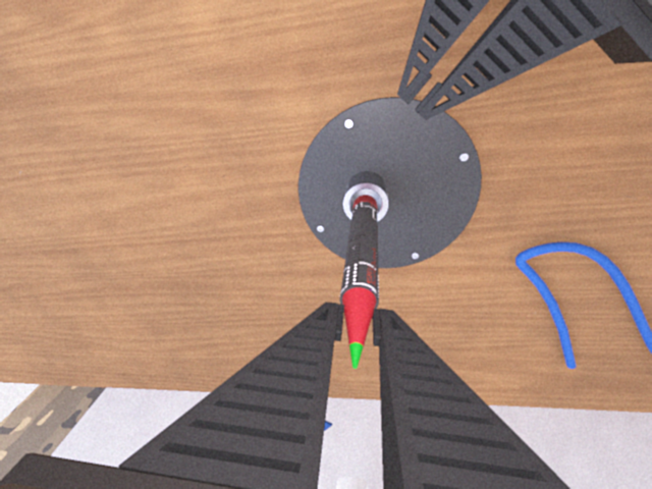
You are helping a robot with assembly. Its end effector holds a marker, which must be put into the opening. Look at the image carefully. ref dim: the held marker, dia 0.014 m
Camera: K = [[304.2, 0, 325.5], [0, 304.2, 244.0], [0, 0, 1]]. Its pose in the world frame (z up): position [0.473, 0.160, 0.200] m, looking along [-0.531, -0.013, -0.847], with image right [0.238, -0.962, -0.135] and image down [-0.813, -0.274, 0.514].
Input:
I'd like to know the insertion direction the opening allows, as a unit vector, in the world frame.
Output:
[0.00, 0.00, -1.00]

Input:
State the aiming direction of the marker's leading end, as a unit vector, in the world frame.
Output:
[0.00, 0.00, -1.00]

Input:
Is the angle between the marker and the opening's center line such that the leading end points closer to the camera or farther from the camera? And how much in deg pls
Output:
0°

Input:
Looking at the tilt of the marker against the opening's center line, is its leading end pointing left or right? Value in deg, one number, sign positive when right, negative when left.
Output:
0

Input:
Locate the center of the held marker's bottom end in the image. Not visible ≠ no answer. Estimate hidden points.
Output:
[365, 205]

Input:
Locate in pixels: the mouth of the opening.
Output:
[365, 204]

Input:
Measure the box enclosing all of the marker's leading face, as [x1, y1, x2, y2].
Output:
[355, 195, 375, 214]

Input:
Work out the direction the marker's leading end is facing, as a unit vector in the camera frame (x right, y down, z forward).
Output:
[0.14, -0.51, 0.85]

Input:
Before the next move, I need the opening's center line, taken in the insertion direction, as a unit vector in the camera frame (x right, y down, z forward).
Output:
[0.14, -0.51, 0.85]

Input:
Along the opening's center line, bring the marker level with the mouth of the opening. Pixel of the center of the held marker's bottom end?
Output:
[365, 201]

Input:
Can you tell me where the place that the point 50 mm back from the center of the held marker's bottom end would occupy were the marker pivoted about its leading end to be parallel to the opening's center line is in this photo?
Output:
[362, 249]
